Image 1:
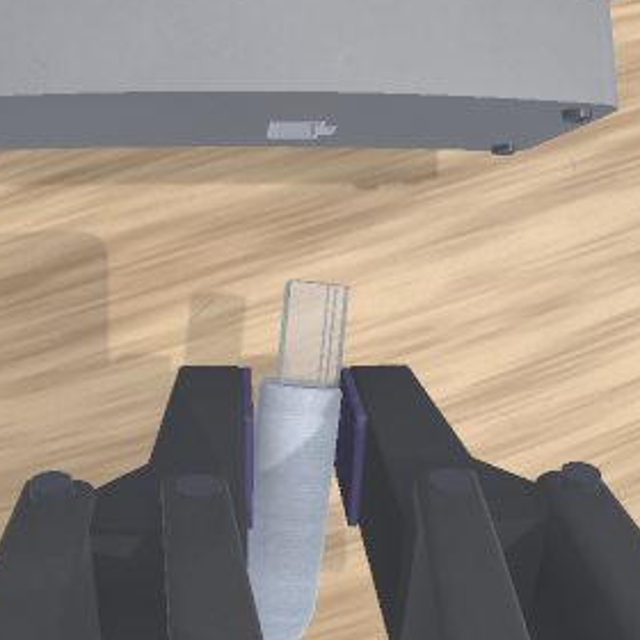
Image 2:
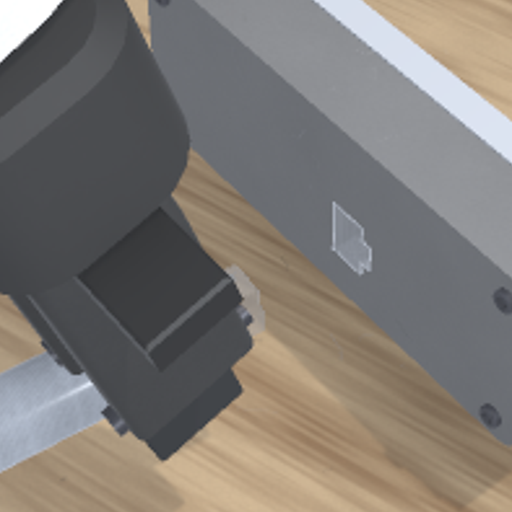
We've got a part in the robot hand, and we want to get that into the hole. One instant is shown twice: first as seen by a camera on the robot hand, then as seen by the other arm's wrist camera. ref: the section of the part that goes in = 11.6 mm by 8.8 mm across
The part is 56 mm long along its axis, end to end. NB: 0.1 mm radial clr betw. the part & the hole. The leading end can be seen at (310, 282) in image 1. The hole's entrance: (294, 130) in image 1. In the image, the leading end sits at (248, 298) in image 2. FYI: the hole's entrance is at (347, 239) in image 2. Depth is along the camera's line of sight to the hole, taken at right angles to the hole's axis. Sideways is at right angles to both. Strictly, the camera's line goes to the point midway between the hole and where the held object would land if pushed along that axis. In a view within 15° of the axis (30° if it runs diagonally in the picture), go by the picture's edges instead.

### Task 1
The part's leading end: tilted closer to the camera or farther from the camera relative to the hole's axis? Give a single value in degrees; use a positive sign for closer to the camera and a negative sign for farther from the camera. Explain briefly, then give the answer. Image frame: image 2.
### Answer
If it were straight, the part would be seen about 69° from end-on
It's seen about 71° from end-on
Its back end leans 71 - 69 = 2° farther from the camera, so its leading end points closer to the camera
Answer: 2
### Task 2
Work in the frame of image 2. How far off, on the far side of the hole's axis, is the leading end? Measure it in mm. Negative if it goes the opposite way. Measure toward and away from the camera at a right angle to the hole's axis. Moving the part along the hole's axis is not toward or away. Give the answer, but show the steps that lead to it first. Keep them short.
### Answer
Image 2: leading end at (248, 298), hole at (347, 239)
Image 1: leading end at (310, 282), hole at (294, 130)
Let g be the gap along the axis, d the offset away from image 2's camera, and s the offset downward in image 2
s ≈ -0.5 mm
In image 2 it looks 19.4 mm out along the axis: 0.91 g + 0.42 d = 19.4
In image 1 it looks 2.3 mm across the axis (right is positive): -0.59 d + 0.8 s = 2.3
Solving: g = 23.4 mm, d = -4.6 mm
Answer: -4.6
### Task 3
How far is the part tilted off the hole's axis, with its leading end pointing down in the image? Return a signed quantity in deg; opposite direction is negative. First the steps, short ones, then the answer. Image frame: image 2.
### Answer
Leading end at (248, 298)
30 mm back along its center line: (90, 377)
If it were straight, that would be at (100, 392)
The difference has a component of 17.8 px up in the image
At about 6.25 px/mm, that's 17.8 / 6.25 = 2.8 mm
Its back end leans asin(2.8 / 30) = 5° that way, so its leading end points down in the image
Answer: 5
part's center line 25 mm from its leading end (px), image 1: (293, 448)
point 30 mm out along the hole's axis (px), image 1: (294, 324)
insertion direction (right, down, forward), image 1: [0.00, -1.00, 0.00]
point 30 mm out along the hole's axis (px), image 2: (211, 325)
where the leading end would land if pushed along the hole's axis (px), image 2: (355, 230)
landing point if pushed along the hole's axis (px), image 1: (309, 125)
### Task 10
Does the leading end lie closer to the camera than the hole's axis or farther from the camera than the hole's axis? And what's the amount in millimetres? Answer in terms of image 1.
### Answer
4.0 mm closer
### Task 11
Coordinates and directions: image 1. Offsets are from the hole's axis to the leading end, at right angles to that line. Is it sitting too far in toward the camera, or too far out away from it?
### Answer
Too far in toward the camera
